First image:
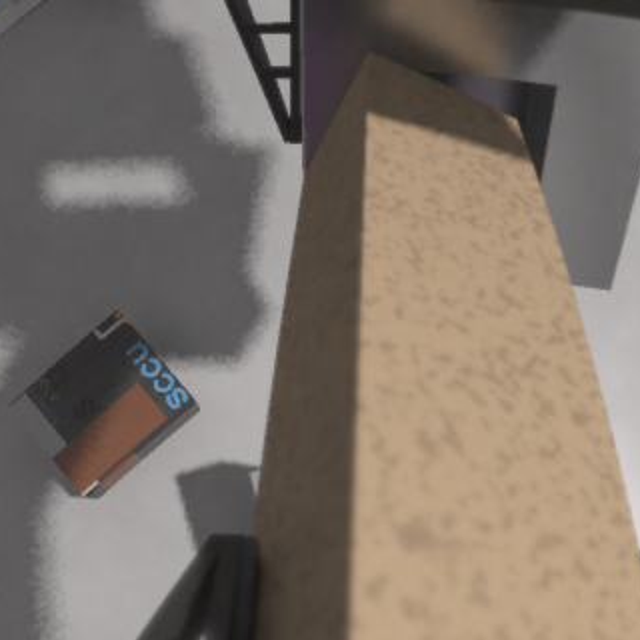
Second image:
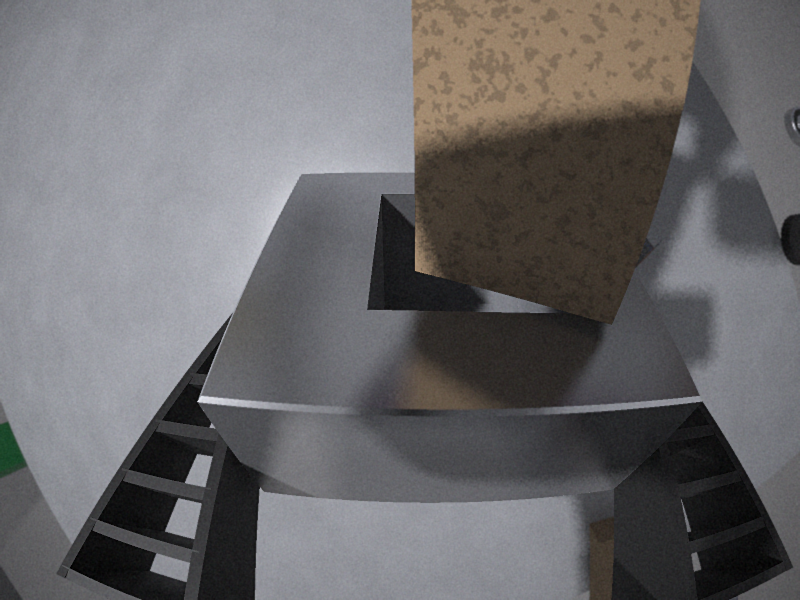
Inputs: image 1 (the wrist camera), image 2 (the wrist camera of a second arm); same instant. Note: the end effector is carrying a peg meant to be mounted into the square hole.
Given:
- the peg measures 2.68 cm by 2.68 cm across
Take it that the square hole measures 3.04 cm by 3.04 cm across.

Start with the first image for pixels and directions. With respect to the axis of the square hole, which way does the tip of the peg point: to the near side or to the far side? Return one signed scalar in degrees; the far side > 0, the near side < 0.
-1.8

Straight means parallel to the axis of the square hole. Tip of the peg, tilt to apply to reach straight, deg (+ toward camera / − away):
-1.8°

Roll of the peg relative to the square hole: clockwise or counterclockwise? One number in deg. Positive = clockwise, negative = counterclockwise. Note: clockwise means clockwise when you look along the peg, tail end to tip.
23.5

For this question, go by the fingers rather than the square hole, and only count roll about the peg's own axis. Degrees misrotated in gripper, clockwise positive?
+23.6°

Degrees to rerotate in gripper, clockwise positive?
-23.6°

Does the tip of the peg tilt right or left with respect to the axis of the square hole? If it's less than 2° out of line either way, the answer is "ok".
ok

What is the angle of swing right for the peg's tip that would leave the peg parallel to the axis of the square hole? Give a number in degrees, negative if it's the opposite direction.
1.5

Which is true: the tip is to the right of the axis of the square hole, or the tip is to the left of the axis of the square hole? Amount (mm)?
8 mm left

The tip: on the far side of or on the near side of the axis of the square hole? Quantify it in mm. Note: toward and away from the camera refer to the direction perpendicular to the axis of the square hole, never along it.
2 mm to the near side

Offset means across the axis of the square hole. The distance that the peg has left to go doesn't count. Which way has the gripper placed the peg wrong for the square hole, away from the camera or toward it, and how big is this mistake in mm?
Toward the camera, 2 mm.
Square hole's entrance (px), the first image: [456, 155]
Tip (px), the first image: [407, 147]
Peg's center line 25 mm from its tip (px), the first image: [412, 218]
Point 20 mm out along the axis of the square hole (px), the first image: [462, 206]
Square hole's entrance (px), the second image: [475, 242]
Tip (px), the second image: [529, 244]
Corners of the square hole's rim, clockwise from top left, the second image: [381, 193], [542, 200], [598, 313], [367, 309]
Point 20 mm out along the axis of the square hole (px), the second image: [490, 115]
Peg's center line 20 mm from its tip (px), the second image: [550, 116]
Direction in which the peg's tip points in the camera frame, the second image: [0.03, 0.74, 0.67]
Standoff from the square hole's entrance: 1 mm
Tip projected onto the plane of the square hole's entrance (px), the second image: [528, 248]
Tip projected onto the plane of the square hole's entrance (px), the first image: [407, 146]

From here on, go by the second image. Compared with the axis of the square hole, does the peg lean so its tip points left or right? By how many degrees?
2.1° right

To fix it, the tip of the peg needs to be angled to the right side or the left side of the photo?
It needs to be angled to the left side.
